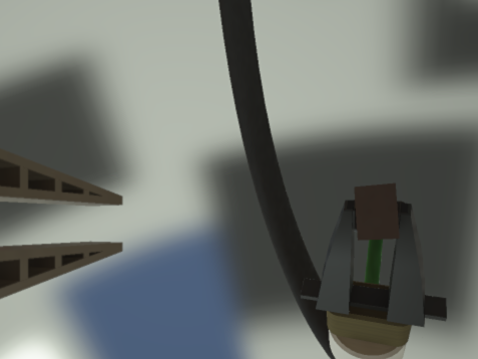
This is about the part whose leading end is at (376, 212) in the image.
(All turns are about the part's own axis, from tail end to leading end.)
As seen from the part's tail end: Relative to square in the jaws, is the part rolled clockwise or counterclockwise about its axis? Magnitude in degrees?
9° clockwise
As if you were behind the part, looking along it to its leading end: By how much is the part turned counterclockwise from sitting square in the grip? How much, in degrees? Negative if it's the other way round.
-9
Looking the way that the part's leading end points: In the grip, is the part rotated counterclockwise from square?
no
